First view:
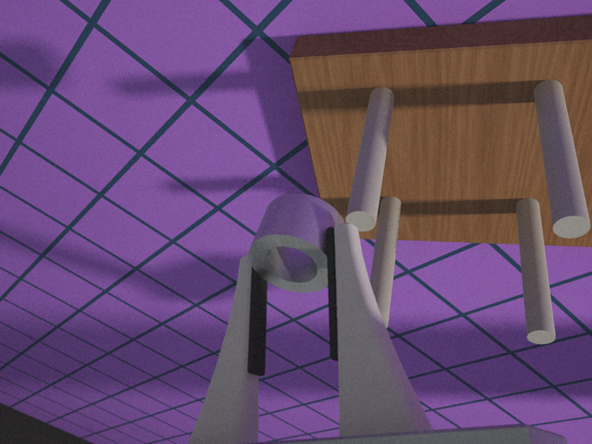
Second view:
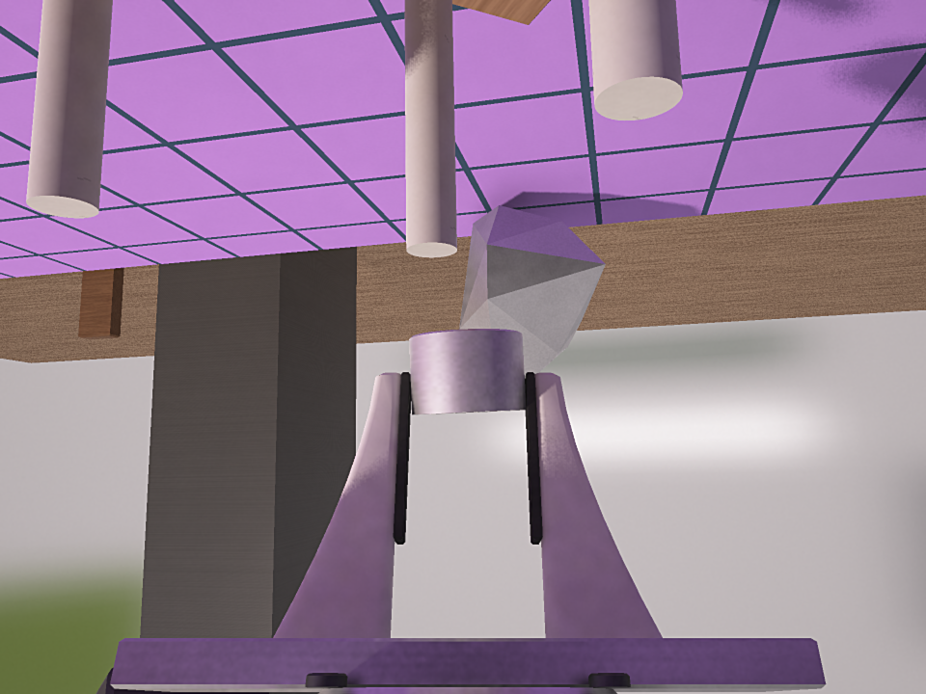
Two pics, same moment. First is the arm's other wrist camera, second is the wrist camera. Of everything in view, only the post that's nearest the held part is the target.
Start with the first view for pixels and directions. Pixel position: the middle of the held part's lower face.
(305, 222)
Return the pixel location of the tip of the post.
(360, 221)
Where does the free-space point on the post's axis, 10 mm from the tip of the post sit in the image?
(355, 251)
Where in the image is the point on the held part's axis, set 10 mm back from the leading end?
(294, 254)
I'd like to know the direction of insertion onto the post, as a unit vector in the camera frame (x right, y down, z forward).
[0.21, -0.74, 0.64]
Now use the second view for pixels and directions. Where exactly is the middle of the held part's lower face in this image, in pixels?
(465, 335)
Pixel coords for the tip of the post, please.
(431, 250)
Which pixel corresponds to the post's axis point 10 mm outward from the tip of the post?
(432, 314)
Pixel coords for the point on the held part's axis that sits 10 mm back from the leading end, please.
(468, 394)
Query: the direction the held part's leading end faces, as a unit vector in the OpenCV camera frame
[-0.04, -0.99, 0.10]
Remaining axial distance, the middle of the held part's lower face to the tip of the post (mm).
10.9 mm
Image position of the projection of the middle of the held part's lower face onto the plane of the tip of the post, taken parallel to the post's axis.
(464, 274)
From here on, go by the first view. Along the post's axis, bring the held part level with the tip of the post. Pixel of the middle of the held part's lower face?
(313, 190)
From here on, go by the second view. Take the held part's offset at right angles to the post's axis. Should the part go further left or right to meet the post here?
left
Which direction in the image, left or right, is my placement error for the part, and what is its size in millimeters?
Right, 5.2 mm
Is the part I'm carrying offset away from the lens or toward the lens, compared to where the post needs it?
It's offset away from the lens.
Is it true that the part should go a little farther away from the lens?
No
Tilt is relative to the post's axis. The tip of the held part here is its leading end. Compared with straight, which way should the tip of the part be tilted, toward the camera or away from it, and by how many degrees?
Away from the camera, 3°
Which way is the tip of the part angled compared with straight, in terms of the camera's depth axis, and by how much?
Toward the camera, 3°
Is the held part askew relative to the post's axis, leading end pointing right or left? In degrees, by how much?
1° left
